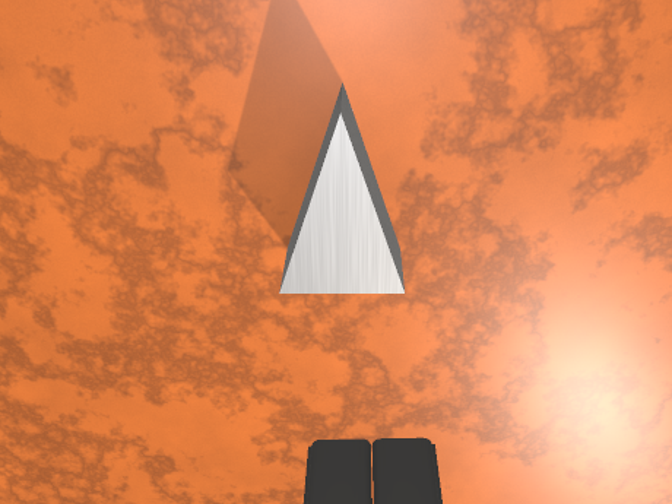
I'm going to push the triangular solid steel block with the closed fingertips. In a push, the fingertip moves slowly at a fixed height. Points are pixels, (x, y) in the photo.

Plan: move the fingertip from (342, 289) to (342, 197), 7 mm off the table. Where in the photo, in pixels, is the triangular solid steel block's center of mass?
(342, 218)

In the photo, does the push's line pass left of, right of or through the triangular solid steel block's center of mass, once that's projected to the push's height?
Through it

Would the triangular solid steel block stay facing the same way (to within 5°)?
Yes.
